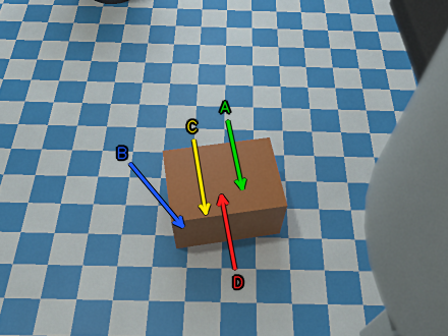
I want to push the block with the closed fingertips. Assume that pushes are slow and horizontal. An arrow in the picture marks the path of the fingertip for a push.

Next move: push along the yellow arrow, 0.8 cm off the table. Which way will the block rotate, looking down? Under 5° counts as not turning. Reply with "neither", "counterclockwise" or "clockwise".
counterclockwise
